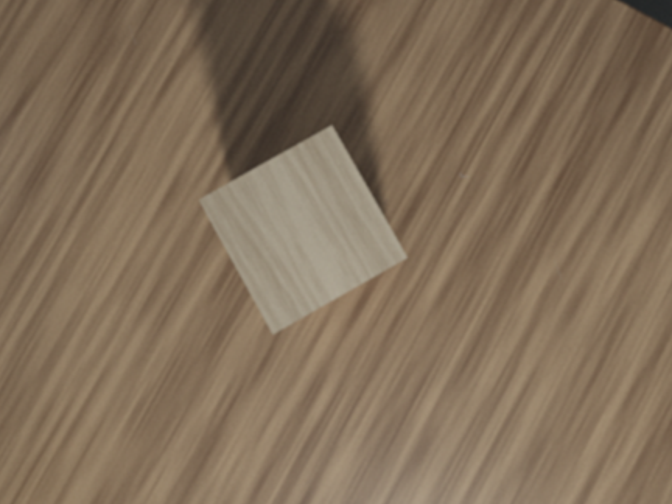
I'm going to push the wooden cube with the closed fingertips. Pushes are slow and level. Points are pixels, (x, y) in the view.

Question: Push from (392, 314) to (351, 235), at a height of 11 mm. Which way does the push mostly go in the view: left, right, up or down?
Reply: up

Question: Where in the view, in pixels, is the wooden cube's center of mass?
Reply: (308, 230)

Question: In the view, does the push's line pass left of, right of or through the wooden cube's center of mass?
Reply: Right of it

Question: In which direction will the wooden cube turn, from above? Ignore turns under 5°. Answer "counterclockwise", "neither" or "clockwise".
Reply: counterclockwise
